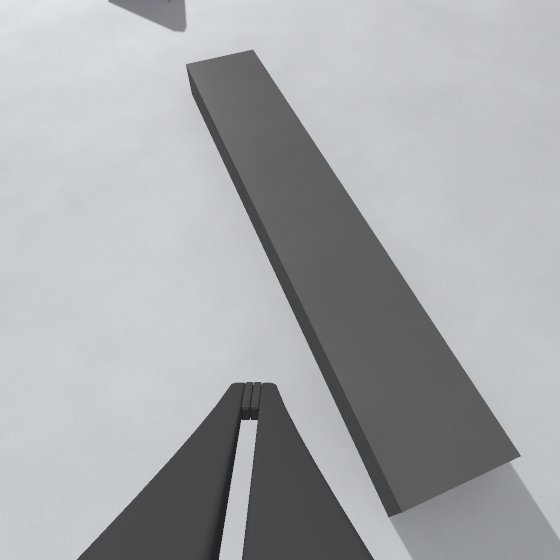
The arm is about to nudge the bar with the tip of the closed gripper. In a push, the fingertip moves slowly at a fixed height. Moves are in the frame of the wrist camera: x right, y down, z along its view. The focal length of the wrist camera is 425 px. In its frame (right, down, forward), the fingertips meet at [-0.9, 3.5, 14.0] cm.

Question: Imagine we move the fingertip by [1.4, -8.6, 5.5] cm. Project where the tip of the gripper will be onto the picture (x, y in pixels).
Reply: [291, 169]

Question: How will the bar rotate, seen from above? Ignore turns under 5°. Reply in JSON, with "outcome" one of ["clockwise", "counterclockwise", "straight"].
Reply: {"outcome": "straight"}
